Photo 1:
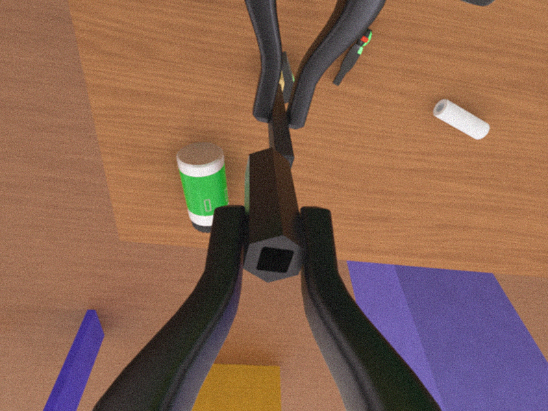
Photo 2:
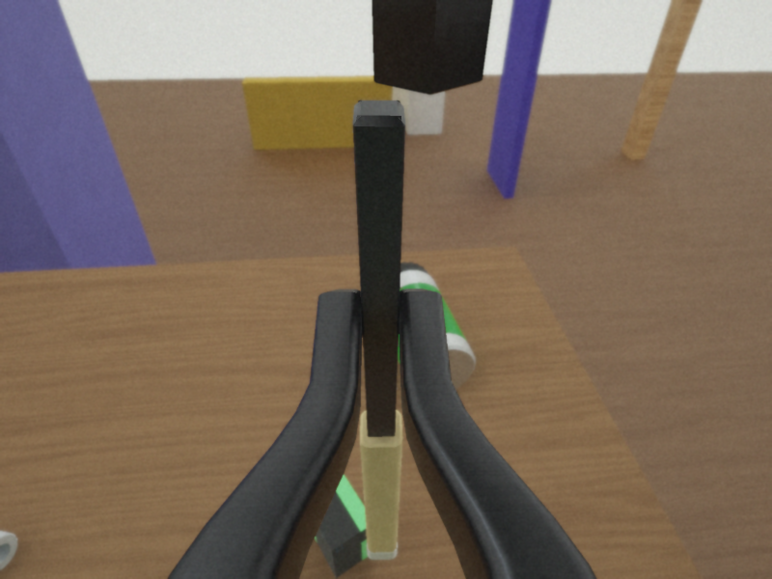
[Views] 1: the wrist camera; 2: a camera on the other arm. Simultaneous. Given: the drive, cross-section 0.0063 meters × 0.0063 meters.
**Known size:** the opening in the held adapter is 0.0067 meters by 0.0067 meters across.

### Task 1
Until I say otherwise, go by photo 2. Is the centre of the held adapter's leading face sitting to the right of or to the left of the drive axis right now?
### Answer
Right
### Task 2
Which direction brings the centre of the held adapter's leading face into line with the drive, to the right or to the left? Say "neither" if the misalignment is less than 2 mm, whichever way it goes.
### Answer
Left
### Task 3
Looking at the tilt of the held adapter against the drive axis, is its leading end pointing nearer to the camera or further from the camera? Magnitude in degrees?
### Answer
2 deg further
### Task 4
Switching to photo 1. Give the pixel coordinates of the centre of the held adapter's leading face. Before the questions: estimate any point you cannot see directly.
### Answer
x=266, y=167
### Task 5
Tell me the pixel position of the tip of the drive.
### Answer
x=282, y=164
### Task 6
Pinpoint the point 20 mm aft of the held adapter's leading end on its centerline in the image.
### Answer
x=270, y=206
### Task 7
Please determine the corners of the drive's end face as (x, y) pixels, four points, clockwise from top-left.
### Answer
x=276, y=156, x=293, y=159, x=288, y=173, x=272, y=170
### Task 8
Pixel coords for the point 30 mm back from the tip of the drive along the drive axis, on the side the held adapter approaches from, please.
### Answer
x=290, y=227
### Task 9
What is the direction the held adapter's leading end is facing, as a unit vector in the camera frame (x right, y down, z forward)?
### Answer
[-0.07, -0.59, 0.80]
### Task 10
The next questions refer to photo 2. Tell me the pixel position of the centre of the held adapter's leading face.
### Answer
x=425, y=71
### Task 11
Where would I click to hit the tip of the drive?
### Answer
x=379, y=107
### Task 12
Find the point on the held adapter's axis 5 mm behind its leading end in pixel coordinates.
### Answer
x=427, y=23
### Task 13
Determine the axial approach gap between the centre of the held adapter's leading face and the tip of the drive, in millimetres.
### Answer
4.5
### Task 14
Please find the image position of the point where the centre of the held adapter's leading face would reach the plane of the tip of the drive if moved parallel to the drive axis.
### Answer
x=423, y=109
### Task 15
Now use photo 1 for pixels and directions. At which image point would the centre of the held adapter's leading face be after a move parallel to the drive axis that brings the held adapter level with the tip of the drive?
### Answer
x=266, y=160
